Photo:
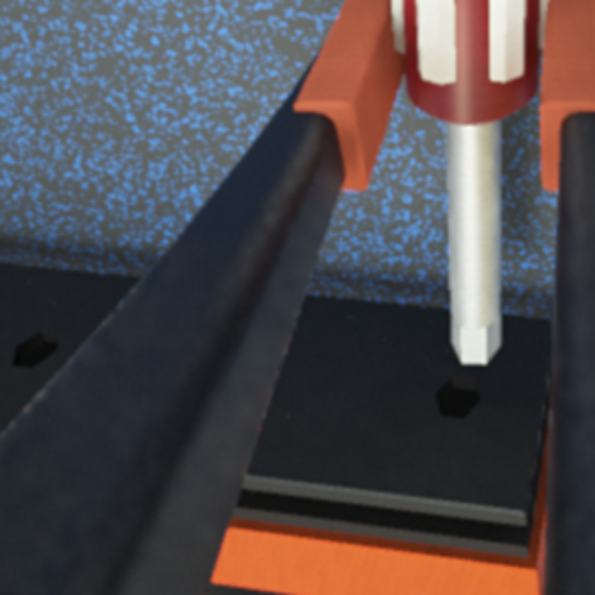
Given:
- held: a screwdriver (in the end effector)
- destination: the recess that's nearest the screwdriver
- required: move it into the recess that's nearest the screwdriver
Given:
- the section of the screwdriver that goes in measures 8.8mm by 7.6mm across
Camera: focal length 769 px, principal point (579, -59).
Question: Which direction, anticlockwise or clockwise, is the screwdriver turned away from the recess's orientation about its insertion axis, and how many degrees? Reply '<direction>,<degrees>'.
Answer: anticlockwise,7
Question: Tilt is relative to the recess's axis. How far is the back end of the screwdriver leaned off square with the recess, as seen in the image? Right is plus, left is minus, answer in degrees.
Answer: 4°
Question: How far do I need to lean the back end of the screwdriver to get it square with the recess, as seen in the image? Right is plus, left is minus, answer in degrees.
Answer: -4°
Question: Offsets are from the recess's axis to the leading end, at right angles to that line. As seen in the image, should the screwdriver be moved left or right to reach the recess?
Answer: Left
